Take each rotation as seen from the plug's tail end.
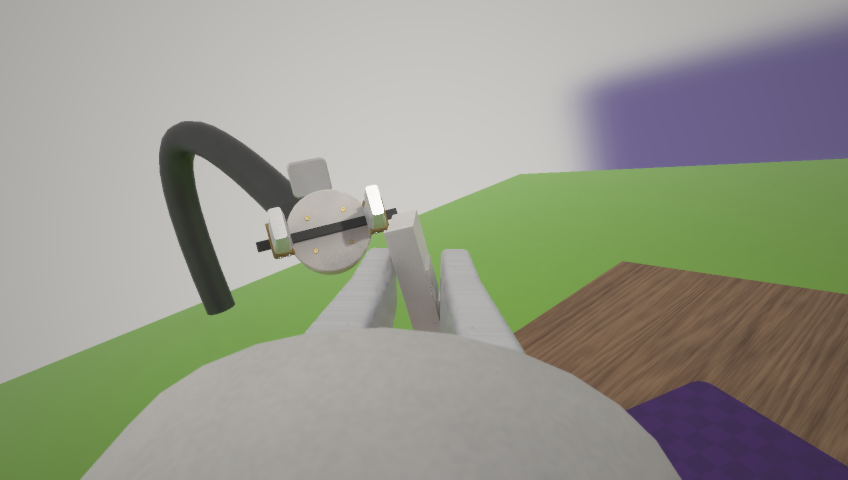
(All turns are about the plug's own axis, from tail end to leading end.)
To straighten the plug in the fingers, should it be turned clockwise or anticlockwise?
clockwise
